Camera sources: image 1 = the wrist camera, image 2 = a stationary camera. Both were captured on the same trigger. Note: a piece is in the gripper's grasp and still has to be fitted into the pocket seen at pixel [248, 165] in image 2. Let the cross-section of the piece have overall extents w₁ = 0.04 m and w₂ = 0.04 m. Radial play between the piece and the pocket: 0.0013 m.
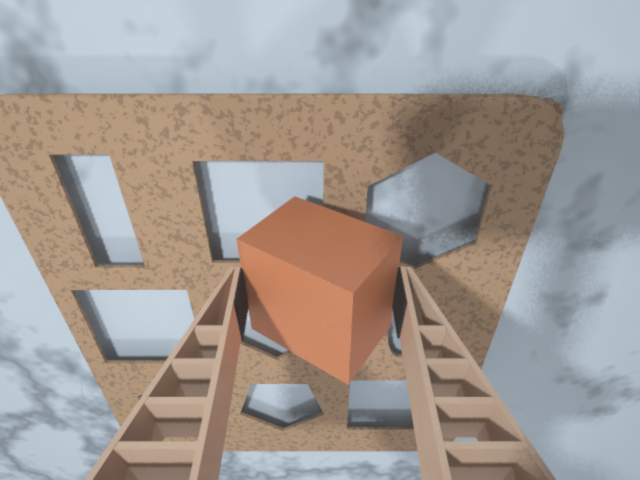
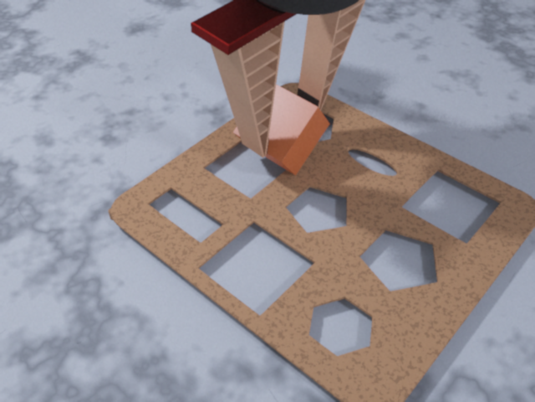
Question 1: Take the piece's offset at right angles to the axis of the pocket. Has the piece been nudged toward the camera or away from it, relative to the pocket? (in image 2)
Away from it
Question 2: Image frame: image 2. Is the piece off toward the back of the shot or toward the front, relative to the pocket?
Toward the back
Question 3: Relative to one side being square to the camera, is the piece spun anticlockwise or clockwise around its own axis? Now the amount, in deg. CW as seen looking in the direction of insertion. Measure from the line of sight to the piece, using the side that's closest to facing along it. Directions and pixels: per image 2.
anticlockwise, 16°
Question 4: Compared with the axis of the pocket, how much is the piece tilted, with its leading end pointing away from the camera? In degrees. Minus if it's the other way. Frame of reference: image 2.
29
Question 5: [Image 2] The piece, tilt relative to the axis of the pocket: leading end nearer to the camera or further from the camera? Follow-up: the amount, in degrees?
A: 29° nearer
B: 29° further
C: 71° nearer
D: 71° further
B
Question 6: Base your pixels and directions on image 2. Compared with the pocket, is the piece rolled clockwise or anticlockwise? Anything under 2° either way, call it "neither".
neither
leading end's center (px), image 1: (343, 262)
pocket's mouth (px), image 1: (263, 216)
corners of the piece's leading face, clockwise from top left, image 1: (294, 195), (403, 236), (390, 326), (299, 282)
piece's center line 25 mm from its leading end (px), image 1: (300, 307)
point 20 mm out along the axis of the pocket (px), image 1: (256, 250)
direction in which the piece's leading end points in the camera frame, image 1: [0.57, -0.52, 0.64]
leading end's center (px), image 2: (288, 135)
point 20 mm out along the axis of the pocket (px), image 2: (248, 142)
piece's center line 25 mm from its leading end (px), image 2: (276, 121)
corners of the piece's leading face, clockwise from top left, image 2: (282, 97), (329, 123), (295, 175), (249, 147)
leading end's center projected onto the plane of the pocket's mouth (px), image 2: (288, 150)
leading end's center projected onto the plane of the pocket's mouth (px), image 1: (342, 239)
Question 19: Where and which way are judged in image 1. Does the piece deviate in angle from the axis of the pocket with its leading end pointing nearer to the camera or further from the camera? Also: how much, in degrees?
nearer, 5°
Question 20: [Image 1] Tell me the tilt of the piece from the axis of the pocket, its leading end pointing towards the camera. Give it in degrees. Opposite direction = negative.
5
